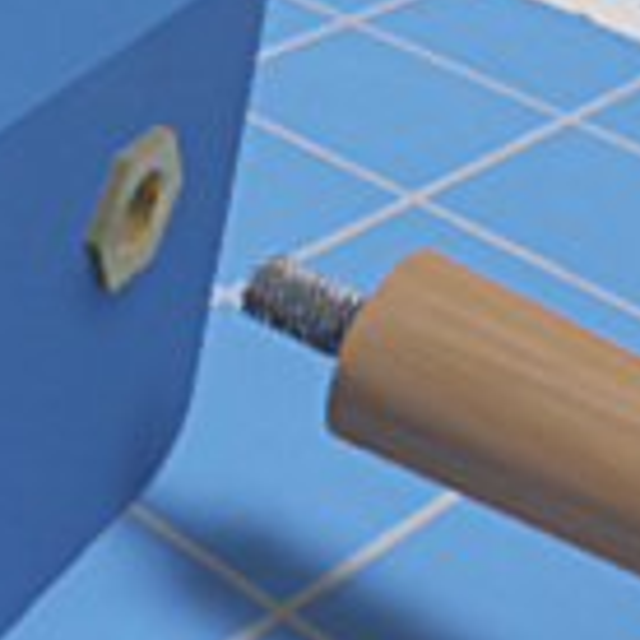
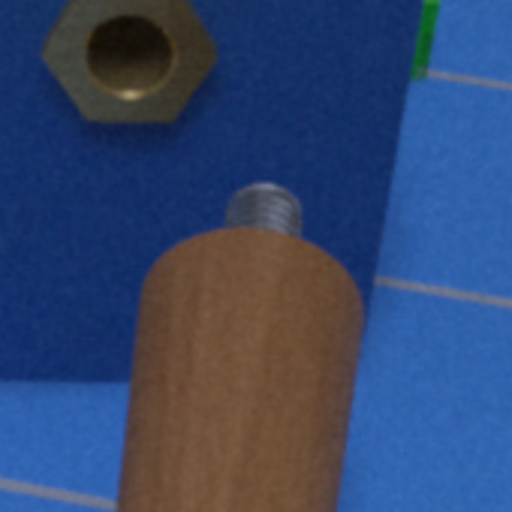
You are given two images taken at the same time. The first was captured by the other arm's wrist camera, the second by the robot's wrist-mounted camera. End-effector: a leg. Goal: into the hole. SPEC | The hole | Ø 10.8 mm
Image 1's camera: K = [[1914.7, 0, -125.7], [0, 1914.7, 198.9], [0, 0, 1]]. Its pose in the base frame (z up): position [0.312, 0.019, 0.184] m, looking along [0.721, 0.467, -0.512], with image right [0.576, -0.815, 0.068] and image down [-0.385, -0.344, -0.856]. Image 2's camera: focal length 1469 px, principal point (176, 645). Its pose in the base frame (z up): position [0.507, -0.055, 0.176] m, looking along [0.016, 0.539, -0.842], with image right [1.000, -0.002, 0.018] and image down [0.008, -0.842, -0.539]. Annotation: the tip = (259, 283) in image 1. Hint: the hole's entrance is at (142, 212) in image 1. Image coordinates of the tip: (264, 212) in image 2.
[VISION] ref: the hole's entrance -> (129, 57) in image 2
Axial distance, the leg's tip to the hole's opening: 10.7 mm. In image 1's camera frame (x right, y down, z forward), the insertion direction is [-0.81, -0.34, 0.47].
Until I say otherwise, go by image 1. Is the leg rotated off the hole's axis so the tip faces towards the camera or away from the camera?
away

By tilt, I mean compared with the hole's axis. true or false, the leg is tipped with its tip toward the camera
false

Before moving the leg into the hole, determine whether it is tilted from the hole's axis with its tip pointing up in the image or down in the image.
up

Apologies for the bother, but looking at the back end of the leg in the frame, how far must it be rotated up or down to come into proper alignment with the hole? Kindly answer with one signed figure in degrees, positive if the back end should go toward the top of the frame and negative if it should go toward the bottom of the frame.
+4°

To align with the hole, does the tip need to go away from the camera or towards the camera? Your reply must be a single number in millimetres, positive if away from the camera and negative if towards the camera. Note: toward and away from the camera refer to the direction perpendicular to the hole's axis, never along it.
-22

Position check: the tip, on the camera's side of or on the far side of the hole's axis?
far side
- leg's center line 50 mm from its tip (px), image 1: (616, 456)
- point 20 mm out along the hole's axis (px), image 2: (126, 165)
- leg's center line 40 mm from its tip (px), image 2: (233, 451)
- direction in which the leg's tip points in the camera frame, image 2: [0.12, -0.83, 0.54]
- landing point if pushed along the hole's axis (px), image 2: (261, 156)
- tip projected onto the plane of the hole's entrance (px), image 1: (187, 254)
